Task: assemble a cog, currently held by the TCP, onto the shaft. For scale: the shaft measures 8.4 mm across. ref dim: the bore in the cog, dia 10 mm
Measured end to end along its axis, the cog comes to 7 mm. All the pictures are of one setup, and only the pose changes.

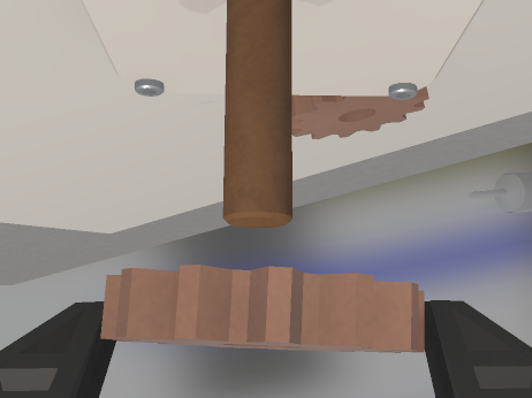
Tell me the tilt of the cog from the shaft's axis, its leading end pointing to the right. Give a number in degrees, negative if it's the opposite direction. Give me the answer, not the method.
2

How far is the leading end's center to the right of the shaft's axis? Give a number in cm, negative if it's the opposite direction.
0.1

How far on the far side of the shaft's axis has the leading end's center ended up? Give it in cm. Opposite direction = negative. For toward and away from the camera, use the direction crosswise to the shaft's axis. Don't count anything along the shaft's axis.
0.1

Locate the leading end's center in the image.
(266, 285)

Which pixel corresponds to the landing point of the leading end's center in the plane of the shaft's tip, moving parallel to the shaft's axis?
(267, 224)

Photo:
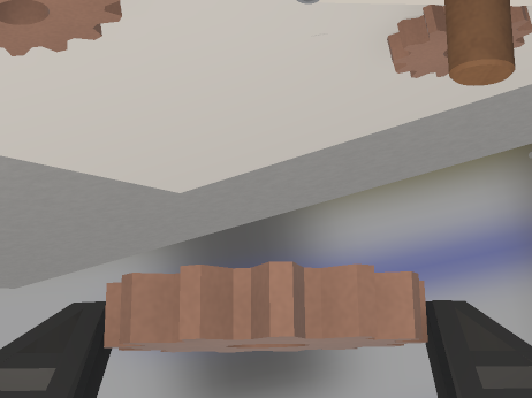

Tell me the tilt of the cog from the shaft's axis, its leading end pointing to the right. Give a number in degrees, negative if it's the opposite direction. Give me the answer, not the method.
-1

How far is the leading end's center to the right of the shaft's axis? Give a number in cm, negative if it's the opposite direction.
-2.8

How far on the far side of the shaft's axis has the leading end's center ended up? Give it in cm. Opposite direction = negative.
-0.3

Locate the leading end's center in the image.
(267, 285)

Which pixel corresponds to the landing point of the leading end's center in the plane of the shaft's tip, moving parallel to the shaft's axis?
(267, 76)

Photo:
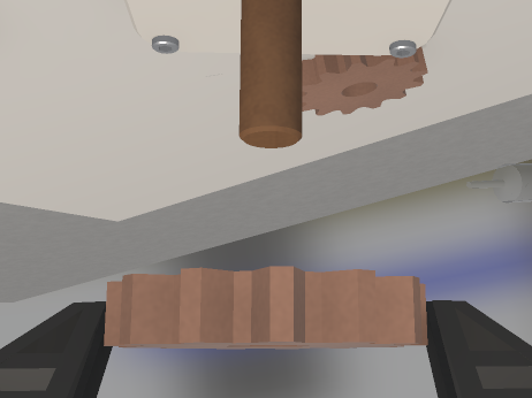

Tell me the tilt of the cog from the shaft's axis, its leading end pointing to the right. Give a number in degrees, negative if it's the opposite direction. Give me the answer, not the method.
0

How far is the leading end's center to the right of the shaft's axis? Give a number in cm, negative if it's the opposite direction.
0.0

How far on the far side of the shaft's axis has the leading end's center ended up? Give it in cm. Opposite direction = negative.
-0.4

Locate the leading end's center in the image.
(267, 285)

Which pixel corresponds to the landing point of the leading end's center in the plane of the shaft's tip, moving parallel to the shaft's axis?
(268, 130)

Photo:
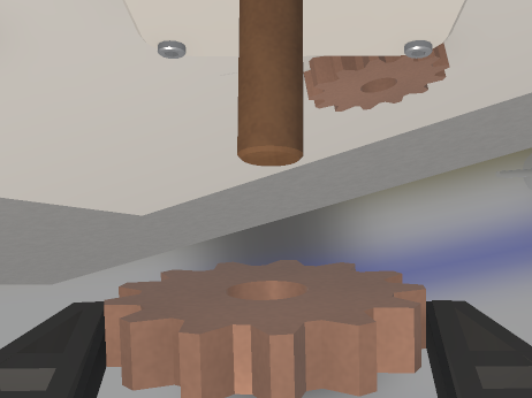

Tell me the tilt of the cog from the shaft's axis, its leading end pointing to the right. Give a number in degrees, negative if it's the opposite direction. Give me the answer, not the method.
-2

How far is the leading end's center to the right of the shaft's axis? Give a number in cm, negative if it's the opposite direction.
0.0

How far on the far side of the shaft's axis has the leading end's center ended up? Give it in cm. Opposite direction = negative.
-0.2

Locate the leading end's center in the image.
(266, 289)

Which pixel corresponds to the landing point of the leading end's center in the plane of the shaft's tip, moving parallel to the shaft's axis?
(267, 155)

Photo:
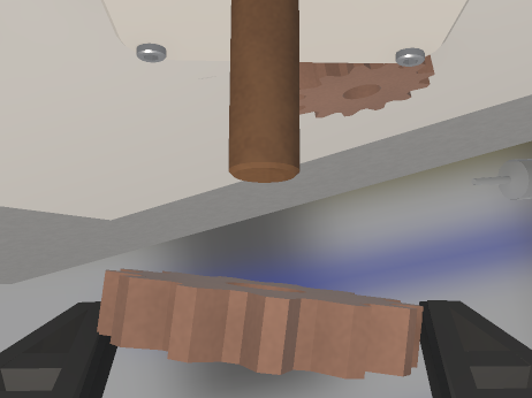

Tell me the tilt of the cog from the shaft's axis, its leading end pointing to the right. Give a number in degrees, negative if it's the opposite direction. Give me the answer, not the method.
7

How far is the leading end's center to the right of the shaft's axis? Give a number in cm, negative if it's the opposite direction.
0.0

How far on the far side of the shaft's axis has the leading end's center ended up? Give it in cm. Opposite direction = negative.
0.5

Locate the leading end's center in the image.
(265, 287)

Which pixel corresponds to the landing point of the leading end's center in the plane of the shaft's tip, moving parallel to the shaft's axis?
(266, 185)

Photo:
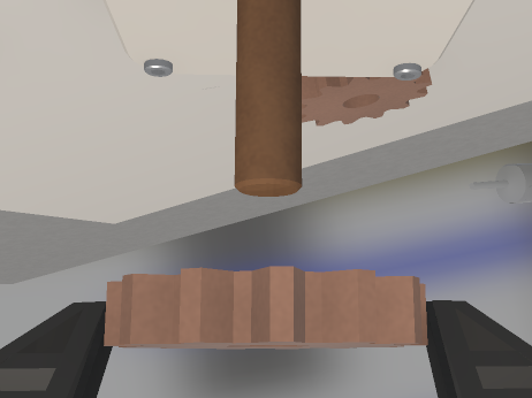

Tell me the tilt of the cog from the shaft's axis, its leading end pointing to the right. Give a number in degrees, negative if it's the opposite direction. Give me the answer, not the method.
0

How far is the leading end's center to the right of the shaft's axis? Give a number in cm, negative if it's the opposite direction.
0.0

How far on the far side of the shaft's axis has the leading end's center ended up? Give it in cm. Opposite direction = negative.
0.0

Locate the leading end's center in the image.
(267, 285)

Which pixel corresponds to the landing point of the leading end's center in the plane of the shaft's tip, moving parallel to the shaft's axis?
(268, 190)
